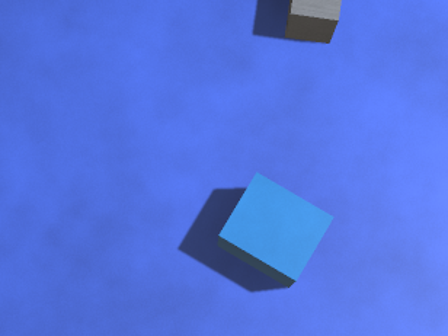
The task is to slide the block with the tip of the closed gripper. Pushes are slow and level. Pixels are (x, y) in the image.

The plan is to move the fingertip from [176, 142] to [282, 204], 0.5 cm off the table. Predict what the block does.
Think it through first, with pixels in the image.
In the image, it goes mostly right.
The center of mass is at [273, 232].
The push's line passes above the center of mass.
Pushing right, above the center of mass, turns it clockwise.
Answer: It slides, and turns clockwise by about 30° (seen from above).
